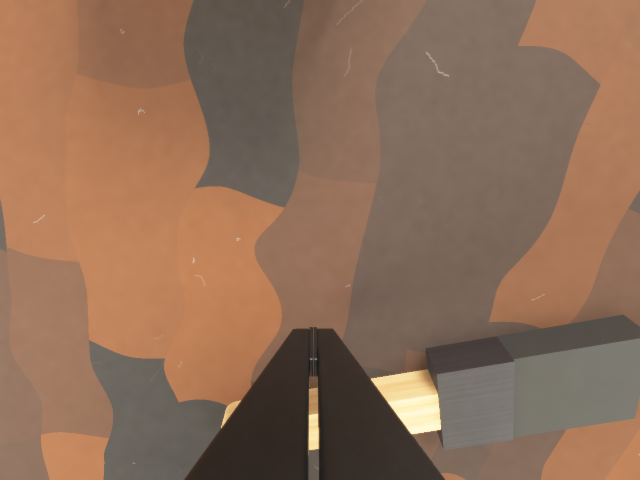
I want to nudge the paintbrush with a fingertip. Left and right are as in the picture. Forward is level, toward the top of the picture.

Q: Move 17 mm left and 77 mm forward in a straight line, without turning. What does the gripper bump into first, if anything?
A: Nothing
